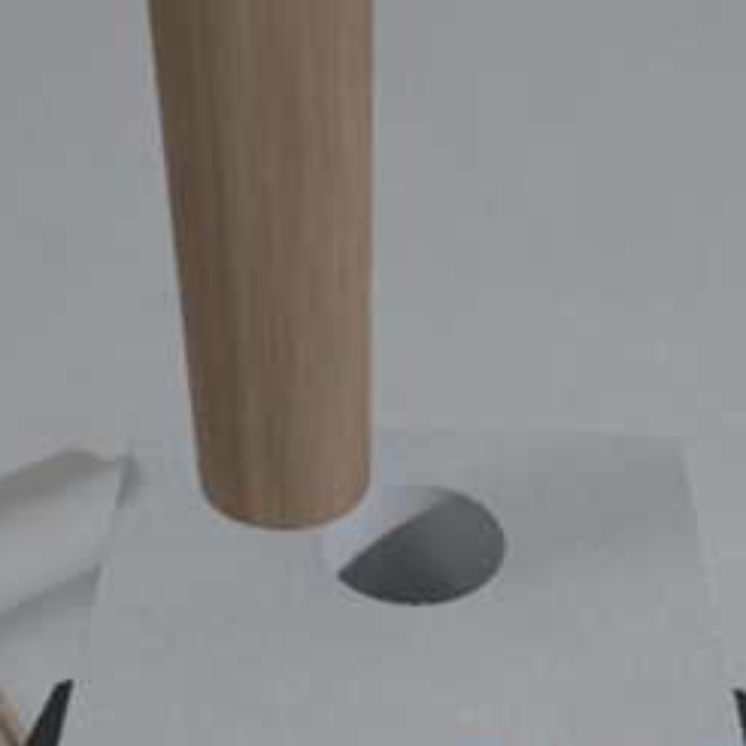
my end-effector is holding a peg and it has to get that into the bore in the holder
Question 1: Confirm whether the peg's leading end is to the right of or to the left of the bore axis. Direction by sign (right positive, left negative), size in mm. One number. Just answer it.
-9

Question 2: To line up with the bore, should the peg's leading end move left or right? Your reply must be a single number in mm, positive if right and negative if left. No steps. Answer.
9

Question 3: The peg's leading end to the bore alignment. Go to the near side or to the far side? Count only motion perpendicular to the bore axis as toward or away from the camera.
far side

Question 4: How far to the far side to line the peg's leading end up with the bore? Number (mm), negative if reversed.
4

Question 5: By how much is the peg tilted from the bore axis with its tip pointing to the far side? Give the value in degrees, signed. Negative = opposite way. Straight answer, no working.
-2

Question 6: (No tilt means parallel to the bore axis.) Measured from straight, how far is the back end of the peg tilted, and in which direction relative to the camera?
2°, away from the camera

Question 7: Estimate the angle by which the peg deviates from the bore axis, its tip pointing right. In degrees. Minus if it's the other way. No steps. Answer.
-1

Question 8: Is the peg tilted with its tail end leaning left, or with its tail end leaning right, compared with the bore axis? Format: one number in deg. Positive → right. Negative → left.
1

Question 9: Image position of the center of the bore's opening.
[414, 542]

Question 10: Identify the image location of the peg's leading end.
[285, 476]

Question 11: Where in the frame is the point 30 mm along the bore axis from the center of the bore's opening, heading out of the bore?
[419, 133]

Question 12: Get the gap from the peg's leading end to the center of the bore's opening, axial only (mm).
9 mm

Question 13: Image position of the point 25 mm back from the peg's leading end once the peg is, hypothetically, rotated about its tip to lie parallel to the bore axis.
[254, 85]

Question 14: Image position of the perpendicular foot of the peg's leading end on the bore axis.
[415, 439]

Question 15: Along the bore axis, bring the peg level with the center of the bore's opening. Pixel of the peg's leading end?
[293, 580]
